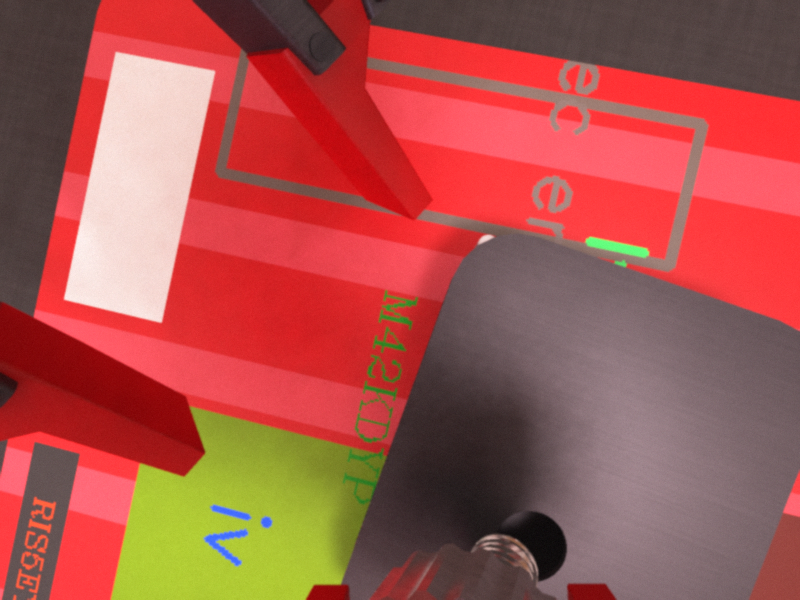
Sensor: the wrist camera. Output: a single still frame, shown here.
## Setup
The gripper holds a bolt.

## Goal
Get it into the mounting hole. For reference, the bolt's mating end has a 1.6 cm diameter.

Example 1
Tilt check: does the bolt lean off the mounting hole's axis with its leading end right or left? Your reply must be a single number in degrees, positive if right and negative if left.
+17
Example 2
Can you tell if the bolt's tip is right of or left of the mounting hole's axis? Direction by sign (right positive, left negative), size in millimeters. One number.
-7.4
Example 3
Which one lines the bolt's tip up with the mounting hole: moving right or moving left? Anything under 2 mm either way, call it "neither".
right
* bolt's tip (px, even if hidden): [503, 567]
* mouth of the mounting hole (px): [530, 546]
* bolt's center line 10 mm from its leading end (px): [495, 591]
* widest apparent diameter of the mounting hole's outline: 74 px
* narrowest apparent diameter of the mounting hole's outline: 70 px
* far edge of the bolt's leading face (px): [512, 599]
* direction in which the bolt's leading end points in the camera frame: [0.38, 0.00, 0.92]
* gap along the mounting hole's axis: 6.0 mm
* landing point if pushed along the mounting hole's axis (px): [500, 553]
